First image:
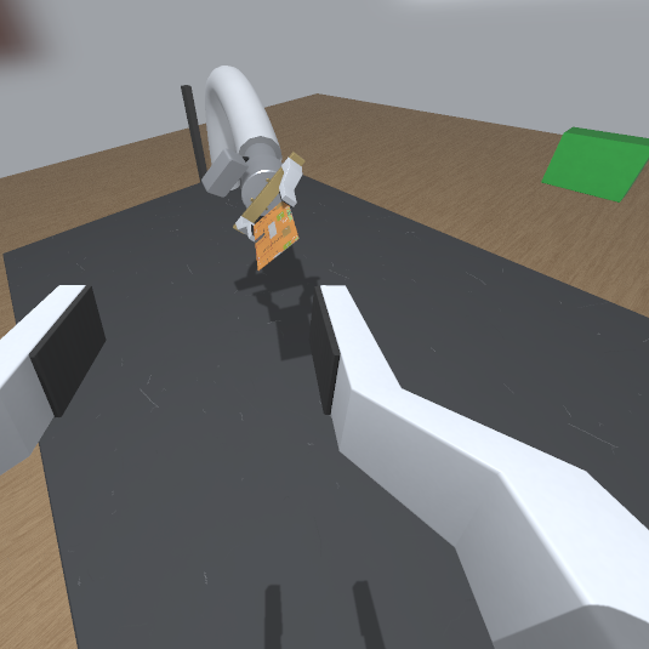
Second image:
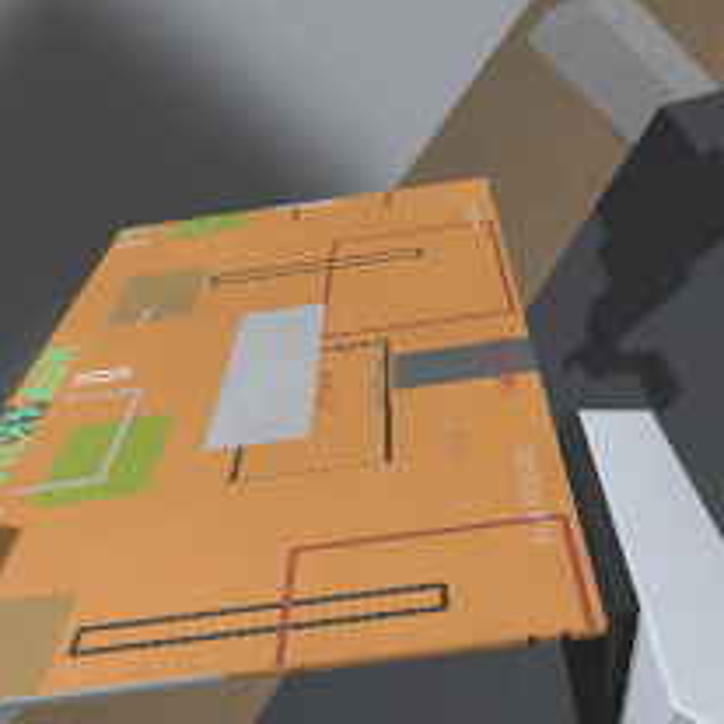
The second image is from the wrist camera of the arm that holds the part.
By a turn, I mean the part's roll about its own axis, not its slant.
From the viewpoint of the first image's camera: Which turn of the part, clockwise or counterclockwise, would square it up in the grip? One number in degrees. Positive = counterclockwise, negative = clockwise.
9.2
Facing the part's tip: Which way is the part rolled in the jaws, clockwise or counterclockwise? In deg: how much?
clockwise, 9.2 degrees
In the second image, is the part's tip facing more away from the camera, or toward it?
away
